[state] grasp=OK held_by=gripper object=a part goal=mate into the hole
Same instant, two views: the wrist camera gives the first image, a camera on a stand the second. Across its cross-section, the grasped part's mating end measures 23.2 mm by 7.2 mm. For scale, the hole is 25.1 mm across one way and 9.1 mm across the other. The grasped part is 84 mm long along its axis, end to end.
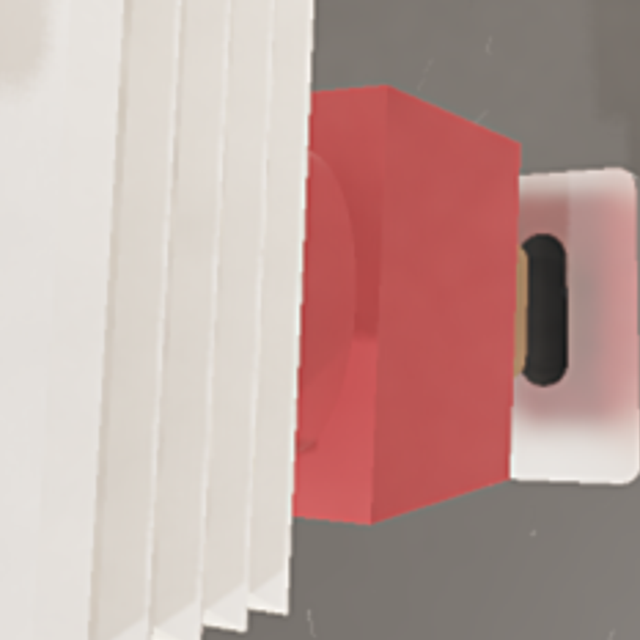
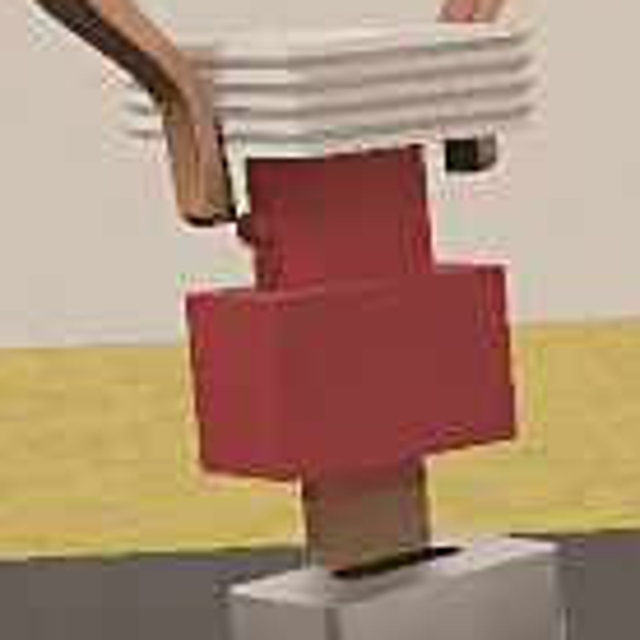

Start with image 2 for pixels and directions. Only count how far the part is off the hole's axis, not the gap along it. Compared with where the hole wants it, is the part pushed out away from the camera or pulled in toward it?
Pushed out

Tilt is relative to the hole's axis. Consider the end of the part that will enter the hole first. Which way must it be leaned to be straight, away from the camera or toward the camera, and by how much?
Away from the camera, 2.1°

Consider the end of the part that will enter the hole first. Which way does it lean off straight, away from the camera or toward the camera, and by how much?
Toward the camera, 2.1°

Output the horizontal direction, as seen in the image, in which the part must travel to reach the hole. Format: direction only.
right
